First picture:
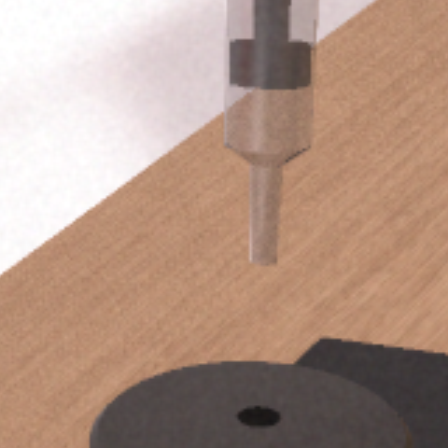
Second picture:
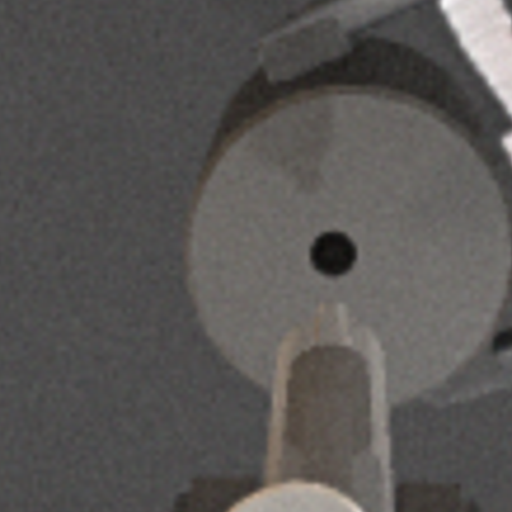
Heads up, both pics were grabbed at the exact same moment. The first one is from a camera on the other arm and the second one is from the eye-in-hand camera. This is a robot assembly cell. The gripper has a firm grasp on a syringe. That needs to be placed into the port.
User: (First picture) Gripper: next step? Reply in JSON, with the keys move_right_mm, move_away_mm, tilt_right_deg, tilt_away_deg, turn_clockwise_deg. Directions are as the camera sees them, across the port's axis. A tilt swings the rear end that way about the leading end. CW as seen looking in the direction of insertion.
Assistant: {"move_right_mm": 0.1, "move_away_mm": 0.0, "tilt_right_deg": 0, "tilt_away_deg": 0, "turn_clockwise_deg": 0}

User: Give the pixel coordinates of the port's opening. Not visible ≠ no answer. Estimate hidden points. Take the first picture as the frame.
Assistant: [259, 416]

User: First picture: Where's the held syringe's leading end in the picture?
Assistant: [263, 261]

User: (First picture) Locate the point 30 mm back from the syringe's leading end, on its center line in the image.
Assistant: [270, 68]

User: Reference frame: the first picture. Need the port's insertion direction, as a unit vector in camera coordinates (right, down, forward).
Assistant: [-0.03, 0.96, 0.29]

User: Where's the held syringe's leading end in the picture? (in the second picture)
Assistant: [331, 314]

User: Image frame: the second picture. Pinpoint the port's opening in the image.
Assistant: [333, 254]

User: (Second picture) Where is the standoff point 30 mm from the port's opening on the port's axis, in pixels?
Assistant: [331, 320]

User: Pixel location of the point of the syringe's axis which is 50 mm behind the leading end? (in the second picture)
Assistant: [328, 474]

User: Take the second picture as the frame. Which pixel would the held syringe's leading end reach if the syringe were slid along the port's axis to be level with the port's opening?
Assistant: [333, 254]

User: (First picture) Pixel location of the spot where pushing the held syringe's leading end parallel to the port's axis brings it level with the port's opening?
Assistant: [258, 416]
